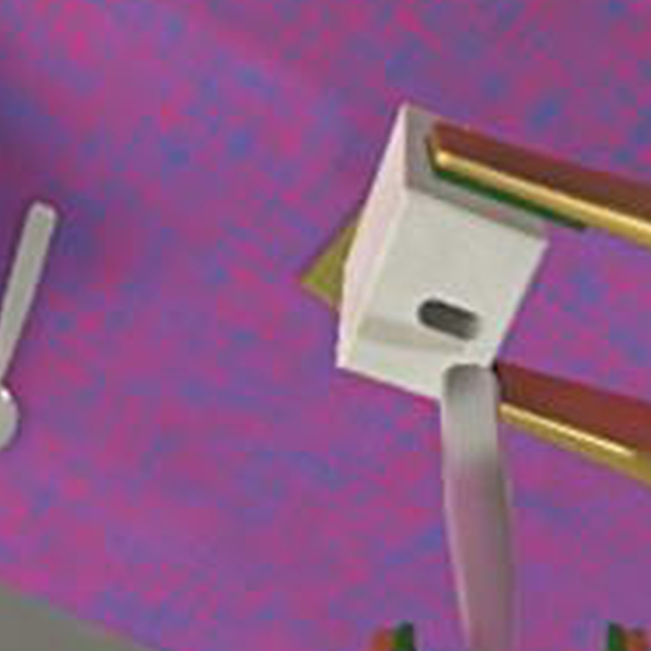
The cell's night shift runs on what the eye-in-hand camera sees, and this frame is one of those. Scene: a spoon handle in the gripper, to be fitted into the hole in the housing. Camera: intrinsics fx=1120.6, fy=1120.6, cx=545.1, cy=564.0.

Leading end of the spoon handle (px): (467, 369)
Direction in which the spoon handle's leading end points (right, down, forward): [-0.10, -0.64, 0.76]
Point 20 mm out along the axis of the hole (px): (454, 372)
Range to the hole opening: 22.6 cm
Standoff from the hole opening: 7 mm
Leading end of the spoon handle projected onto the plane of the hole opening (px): (465, 351)
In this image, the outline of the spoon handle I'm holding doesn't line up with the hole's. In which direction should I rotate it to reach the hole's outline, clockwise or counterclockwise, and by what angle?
Clockwise, 19°.
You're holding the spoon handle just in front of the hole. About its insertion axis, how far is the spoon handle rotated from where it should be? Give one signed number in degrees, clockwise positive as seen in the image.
-19°
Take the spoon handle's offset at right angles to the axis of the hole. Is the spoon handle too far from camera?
Yes
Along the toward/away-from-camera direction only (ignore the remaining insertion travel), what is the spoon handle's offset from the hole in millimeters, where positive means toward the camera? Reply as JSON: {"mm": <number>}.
{"mm": -7}
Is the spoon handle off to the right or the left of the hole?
It's off to the right.
